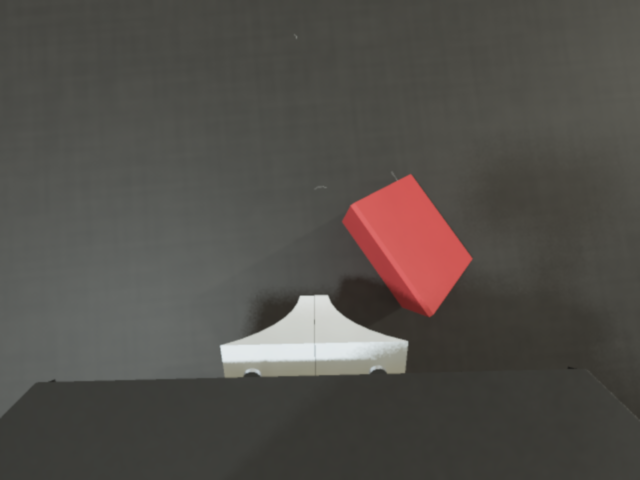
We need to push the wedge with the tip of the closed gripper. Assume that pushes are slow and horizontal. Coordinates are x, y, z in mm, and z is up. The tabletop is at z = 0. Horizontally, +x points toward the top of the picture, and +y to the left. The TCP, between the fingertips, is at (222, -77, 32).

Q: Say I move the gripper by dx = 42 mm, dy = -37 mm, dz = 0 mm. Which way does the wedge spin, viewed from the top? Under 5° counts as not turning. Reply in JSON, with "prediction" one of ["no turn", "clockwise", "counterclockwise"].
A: {"prediction": "clockwise"}
